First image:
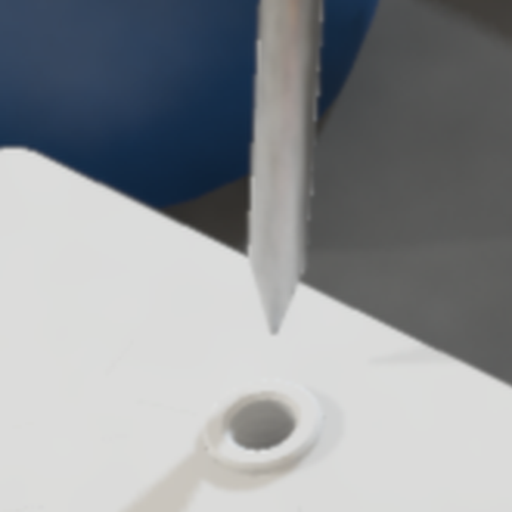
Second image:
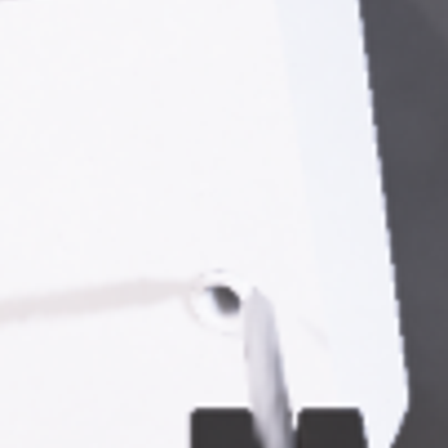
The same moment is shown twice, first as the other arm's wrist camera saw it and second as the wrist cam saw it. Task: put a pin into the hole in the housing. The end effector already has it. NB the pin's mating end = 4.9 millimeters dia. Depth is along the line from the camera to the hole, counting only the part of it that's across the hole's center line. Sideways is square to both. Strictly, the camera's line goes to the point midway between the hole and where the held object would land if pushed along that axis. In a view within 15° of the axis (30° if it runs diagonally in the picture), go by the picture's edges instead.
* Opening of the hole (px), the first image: (261, 421)
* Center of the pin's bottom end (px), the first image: (273, 333)
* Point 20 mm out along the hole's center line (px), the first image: (207, 258)
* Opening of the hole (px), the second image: (222, 304)
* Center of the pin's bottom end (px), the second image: (254, 289)
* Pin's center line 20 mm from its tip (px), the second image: (263, 352)
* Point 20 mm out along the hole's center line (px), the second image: (173, 371)
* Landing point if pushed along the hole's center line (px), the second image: (260, 280)
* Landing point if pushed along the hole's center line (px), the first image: (280, 354)
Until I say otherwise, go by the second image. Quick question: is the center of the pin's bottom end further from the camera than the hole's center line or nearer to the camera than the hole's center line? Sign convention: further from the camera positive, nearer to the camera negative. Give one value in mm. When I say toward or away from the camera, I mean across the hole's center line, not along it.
-7.3
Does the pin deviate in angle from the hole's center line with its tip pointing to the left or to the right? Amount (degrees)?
Left, 16°
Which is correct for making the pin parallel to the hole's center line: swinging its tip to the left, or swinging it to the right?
Right
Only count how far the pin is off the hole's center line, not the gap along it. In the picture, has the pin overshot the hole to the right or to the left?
It has overshot to the right.
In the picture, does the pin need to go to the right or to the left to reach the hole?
It needs to go to the left.
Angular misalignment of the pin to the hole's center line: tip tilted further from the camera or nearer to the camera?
Further
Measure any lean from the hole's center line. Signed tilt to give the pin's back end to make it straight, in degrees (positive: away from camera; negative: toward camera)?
+15°
